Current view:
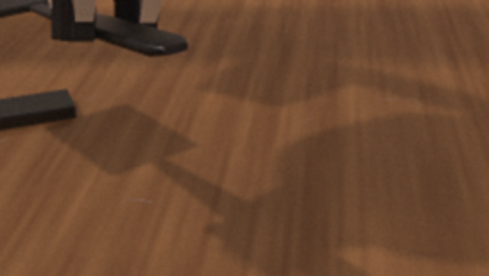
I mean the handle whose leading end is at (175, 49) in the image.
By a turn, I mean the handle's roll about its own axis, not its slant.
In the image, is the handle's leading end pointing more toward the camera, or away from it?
toward
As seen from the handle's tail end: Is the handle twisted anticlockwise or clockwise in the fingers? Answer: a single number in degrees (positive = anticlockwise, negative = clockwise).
-12
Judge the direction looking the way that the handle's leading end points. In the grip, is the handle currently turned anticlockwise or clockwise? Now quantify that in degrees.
clockwise, 12 degrees
